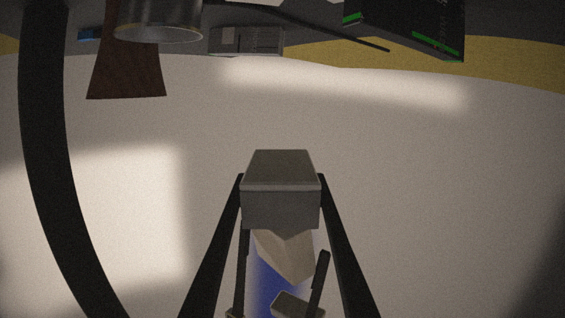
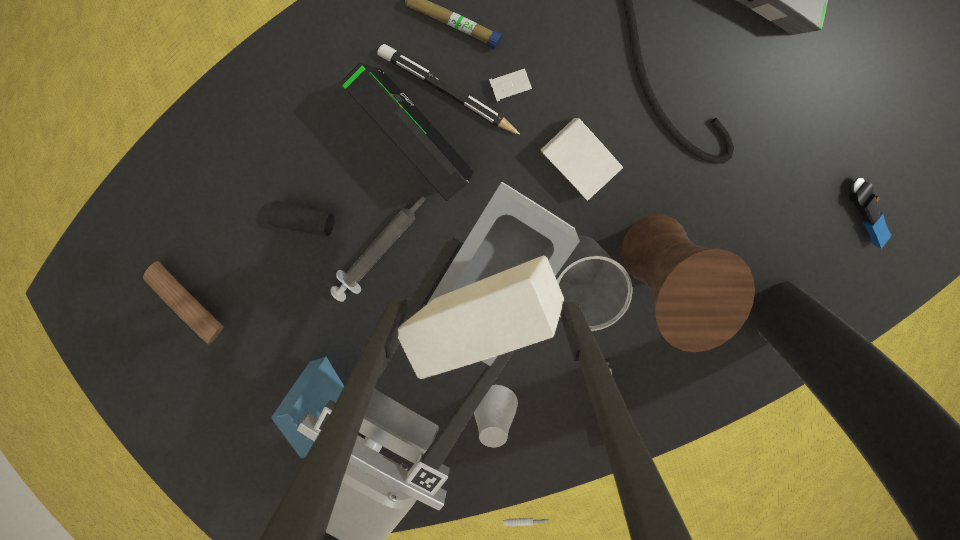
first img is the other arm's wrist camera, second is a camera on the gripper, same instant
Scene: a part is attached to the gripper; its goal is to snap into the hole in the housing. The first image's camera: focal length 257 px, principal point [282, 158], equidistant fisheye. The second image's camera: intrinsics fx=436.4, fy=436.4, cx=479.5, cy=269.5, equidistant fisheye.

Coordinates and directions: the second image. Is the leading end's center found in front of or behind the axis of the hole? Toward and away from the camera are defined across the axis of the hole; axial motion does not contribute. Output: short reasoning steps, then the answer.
The second image: leading end at [496, 300], hole at [493, 283]
The first image: leading end at [276, 219], hole at [280, 201]
Let g be the gap along the axis, d the offset away from the second image's camera, and s the offset to the right in the second image
s ≈ 2.6 mm
In the second image it looks 5.4 mm out along the axis: 0.35 g + 0.94 d - 0.02 s = 5.4
In the first image it looks 11.6 mm out along the axis: 0.91 g + 0.4 d - 0.13 s = 11.6
Solving: g = 12.6 mm, d = 1.1 mm
So: behind

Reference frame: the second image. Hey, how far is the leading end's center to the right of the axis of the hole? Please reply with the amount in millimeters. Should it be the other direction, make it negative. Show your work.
Leading end at [496, 300], hole at [493, 283]
Gap along the axis ≈ 12.7 mm
Pushed straight in, it lands at [499, 288]
Its miss has a component of 6.7 px to the right
Scale that way ≈ 2.55 px/mm
Offset = 6.7 / 2.55 = 2.6 mm
So: 2.6

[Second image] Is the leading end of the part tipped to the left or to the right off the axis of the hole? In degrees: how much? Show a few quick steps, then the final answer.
Leading end at [496, 300]
30 mm back along its center line: [474, 328]
If it were straight, that would be at [488, 337]
The difference has a component of 15.5 px to the left
At about 3.32 px/mm, that's 15.5 / 3.32 = 4.7 mm
Its back end leans asin(4.7 / 30) = 9° that way, so its leading end points to the right
So: right, 9°

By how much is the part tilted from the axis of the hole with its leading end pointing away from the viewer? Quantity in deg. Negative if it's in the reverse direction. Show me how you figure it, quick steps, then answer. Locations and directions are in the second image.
If it were straight, the part would be seen about 23° from end-on
It's seen about 21° from end-on
Its back end leans 23 - 21 = 2° toward the viewer, so its leading end points away from the viewer
So: 2

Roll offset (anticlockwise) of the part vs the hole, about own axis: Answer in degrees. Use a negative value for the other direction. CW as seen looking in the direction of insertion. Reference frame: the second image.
-33

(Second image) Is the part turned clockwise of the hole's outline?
Yes.

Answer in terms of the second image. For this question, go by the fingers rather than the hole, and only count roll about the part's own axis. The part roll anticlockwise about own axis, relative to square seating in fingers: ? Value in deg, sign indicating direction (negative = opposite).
25
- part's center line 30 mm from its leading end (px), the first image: [284, 258]
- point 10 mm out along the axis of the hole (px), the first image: [280, 215]
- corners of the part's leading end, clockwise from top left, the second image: [432, 298], [545, 254], [565, 301], [452, 341]
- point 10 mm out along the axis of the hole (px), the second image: [491, 293]
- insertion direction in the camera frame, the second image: [0.12, -0.31, 0.94]
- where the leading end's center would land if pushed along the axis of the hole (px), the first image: [276, 201]

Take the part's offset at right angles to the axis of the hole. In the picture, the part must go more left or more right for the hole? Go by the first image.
More right

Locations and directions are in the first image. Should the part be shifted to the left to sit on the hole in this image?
No
